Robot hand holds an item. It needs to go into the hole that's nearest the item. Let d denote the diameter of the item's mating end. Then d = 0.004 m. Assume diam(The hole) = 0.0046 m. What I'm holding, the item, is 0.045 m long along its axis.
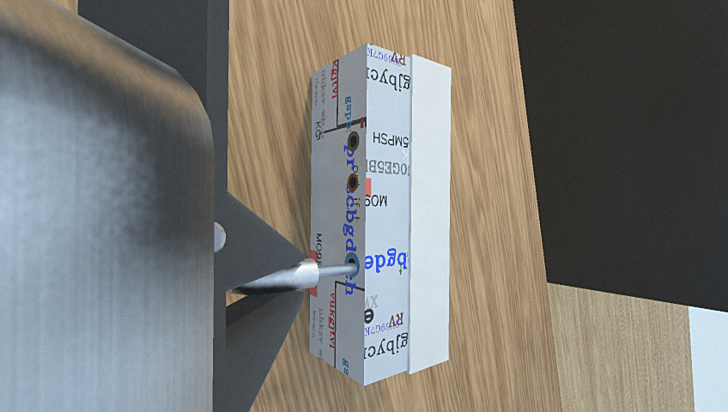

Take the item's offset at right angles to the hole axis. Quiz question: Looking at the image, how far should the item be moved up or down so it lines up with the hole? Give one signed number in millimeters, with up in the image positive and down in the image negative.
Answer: +1.3 mm

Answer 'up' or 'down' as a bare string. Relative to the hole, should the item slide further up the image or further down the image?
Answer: up

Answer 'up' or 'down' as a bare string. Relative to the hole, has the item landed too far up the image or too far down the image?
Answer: down

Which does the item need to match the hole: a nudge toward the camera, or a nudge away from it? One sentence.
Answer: It needs a nudge away from the camera.
